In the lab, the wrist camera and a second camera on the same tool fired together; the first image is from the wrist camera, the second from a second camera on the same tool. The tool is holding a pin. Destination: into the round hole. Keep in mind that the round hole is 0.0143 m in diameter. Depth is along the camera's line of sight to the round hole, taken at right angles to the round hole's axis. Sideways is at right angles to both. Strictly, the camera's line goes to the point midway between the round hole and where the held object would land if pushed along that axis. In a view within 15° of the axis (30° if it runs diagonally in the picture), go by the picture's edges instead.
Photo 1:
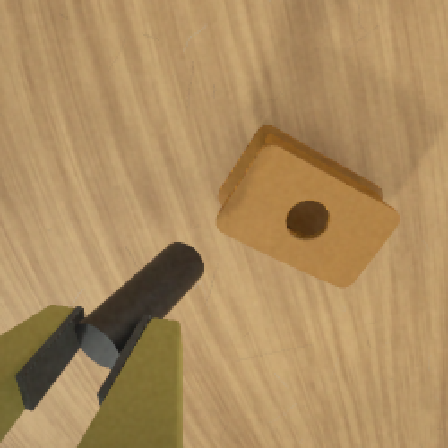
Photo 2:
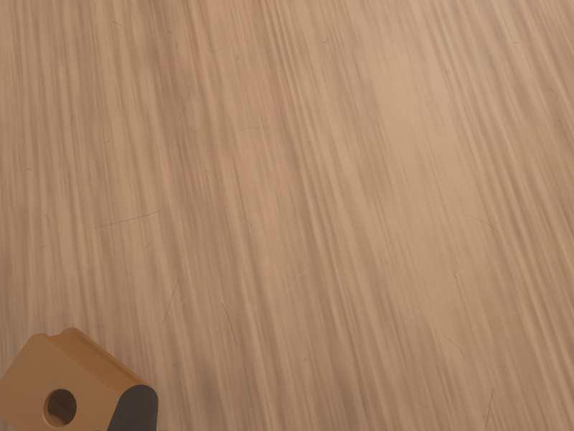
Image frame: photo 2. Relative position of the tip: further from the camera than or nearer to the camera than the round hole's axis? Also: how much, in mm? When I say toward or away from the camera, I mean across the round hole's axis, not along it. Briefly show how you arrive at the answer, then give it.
Photo 2: tip at (138,405), round hole at (59,408)
Photo 1: tip at (184,261), round hole at (308,220)
Let g be the gap along the axis, d the offset away from photo 2's camera, and s the offset downward in photo 2
s ≈ 13.2 mm
In photo 2 it looks -22.0 mm out along the axis: 0.63 g + 0.78 d - 0.04 s = -22.0
In photo 1 it looks -39.5 mm across the axis (right is positive): 0.98 d - 0.22 s = -39.5
Solving: g = 12.2 mm, d = -37.3 mm
Answer: 37.3 mm nearer

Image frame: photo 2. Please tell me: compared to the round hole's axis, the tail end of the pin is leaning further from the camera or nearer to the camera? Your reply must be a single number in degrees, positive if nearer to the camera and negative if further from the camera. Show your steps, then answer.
Tip at (138,405)
20 mm back along its center line: (133,426)
If it were straight, that would be at (105,427)
The difference has a component of 22.7 px nearer to the camera
At about 3.24 px/mm, that's 22.7 / 3.24 = 7.0 mm
Its tail end leans asin(7.0 / 20) = 20° that way, so its tip points further from the camera
Answer: 20

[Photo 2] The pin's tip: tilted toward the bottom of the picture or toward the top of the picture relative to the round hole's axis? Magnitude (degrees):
12 degrees up
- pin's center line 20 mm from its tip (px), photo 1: (148,296)
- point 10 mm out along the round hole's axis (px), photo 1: (313,236)
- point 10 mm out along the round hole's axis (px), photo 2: (39,417)
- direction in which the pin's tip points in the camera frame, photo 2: [-0.31, 0.16, 0.94]
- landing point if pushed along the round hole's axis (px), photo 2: (153,394)
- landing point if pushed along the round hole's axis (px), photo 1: (187,241)

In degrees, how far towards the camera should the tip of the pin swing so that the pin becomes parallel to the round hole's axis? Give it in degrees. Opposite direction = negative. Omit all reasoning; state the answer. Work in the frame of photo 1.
1
